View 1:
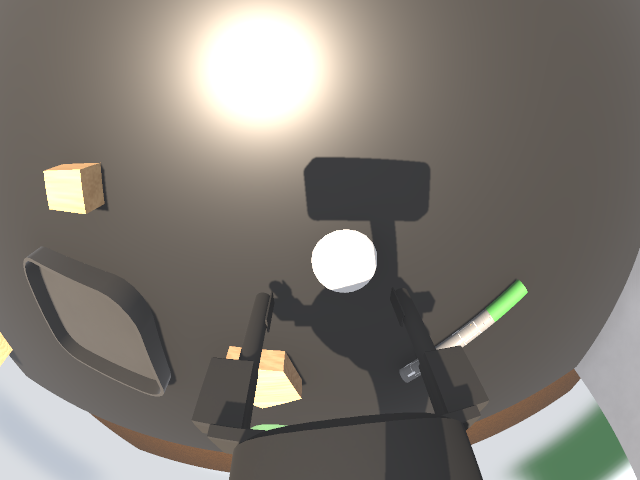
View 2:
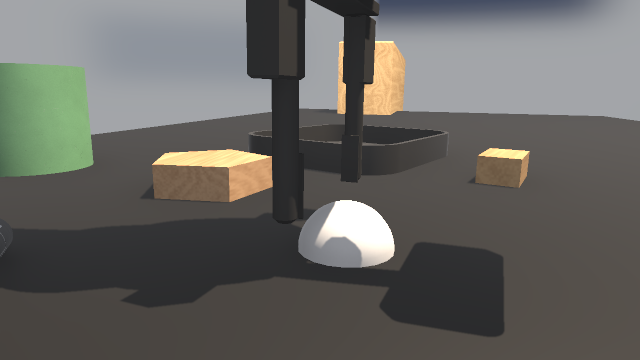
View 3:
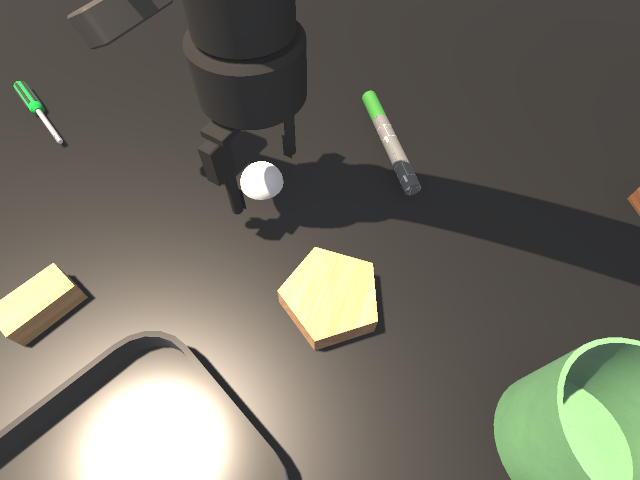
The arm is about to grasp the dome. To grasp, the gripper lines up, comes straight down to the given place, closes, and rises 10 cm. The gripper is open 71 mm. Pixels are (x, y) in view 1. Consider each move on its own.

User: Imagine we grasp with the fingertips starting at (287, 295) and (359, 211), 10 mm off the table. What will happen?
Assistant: It slips out as the fingers close.

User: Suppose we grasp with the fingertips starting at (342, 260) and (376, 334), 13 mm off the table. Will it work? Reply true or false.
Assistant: false
